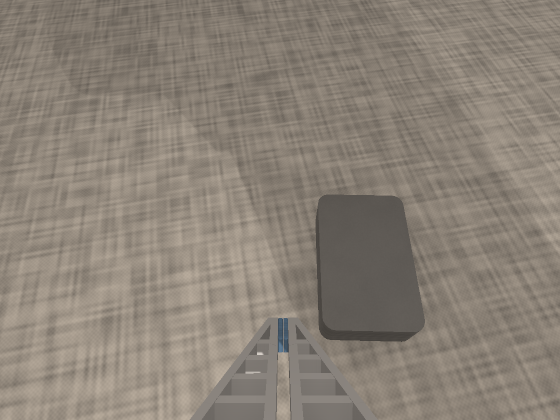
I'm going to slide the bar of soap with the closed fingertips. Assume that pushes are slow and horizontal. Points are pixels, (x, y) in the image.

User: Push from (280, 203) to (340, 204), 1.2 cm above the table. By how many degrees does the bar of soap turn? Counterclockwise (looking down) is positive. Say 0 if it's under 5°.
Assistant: -24
